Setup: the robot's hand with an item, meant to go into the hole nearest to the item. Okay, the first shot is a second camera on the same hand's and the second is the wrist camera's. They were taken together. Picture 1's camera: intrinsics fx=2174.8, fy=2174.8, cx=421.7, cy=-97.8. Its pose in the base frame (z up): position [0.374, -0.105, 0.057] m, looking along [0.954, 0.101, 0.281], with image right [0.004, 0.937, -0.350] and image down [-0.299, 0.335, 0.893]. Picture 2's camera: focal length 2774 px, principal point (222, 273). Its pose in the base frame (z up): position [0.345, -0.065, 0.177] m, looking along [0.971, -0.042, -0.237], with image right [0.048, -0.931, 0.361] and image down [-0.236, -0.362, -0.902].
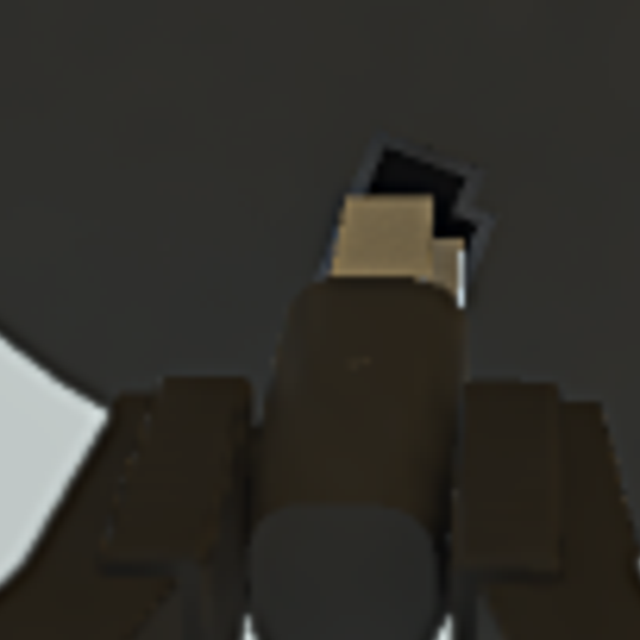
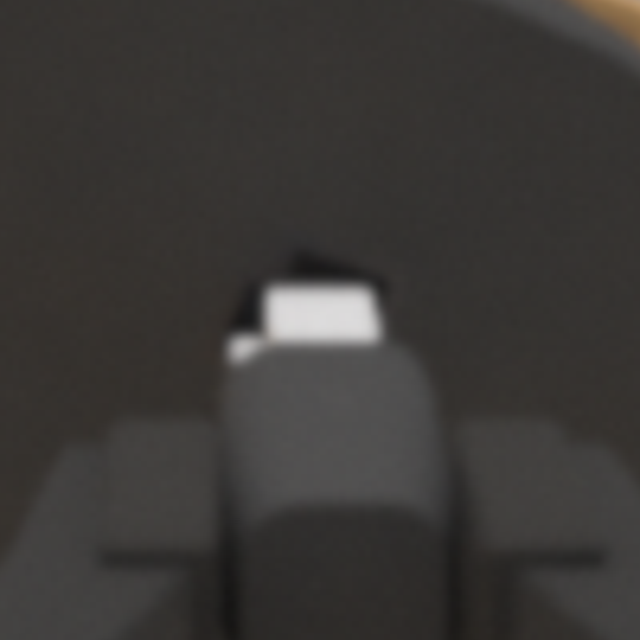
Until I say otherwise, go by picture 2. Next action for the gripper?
Twist the item 21° clockwise, as seen from its back end. Then push it straight in.
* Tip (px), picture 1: (391, 267)
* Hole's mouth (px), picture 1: (399, 226)
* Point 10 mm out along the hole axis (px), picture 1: (386, 281)
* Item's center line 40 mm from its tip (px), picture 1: (346, 571)
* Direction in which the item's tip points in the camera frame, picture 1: [0.05, -0.28, 0.96]
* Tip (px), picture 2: (317, 374)
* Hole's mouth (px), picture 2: (311, 343)
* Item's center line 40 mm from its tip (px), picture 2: (342, 593)
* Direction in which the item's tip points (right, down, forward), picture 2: [0.00, -0.25, 0.97]
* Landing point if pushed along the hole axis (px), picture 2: (309, 342)
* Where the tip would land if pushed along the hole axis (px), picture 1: (401, 227)
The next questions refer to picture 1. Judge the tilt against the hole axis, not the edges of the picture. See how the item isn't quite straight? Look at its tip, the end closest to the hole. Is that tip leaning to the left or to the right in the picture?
Left
